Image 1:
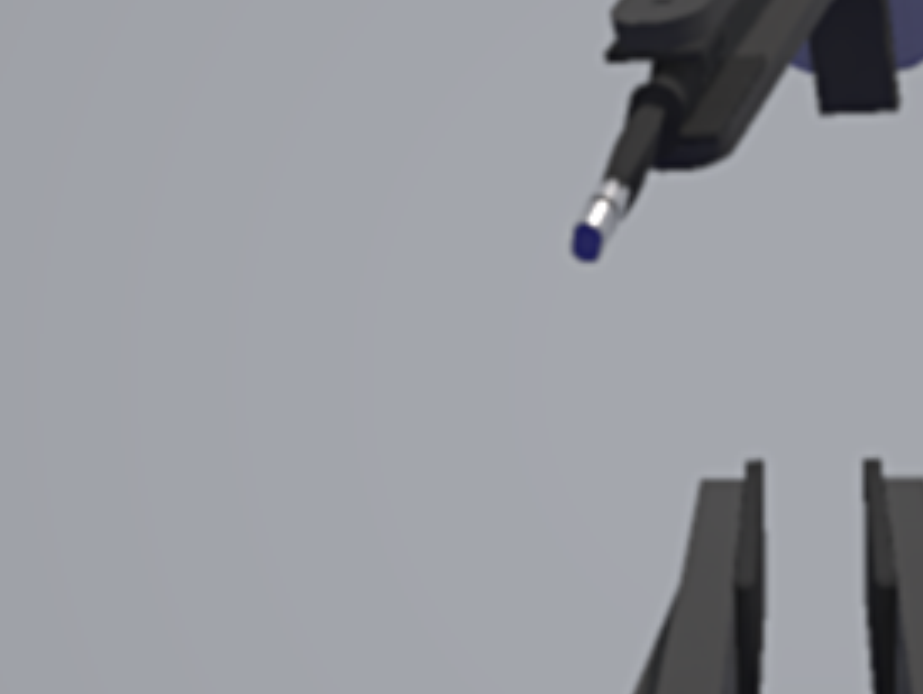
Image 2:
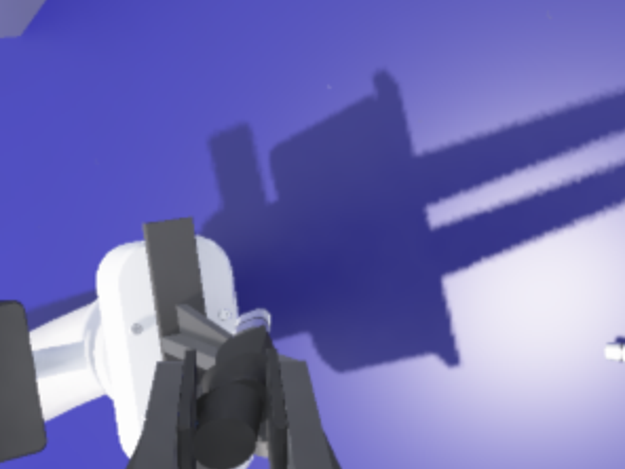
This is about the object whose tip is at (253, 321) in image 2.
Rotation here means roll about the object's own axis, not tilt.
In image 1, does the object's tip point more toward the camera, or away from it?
toward

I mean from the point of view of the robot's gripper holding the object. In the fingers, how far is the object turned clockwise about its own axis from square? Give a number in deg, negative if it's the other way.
-23

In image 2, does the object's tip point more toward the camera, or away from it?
away
